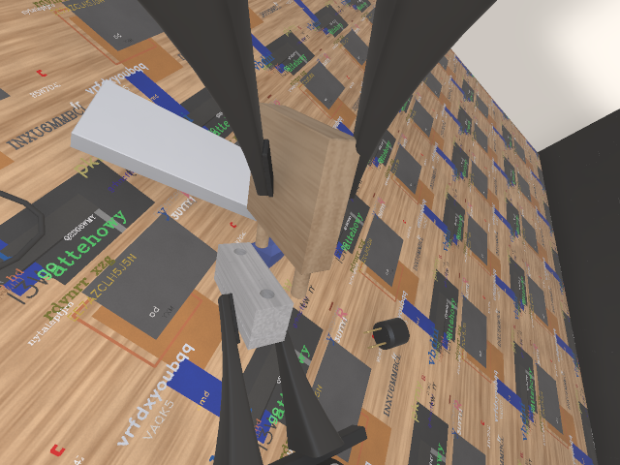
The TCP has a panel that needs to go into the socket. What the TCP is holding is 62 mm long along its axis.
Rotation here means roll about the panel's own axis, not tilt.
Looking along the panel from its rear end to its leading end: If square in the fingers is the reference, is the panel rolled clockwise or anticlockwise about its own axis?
Anticlockwise
